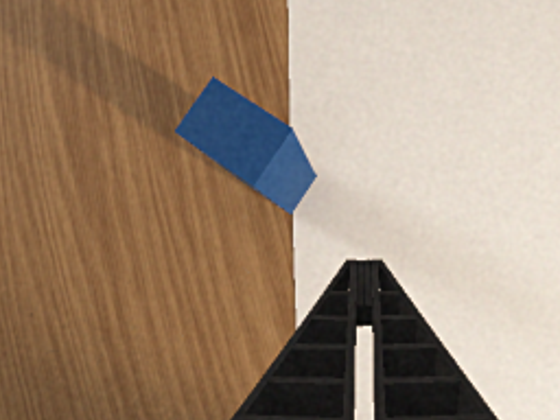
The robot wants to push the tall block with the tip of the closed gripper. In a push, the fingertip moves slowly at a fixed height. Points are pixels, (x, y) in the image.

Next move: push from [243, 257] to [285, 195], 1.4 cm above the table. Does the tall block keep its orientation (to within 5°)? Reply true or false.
false
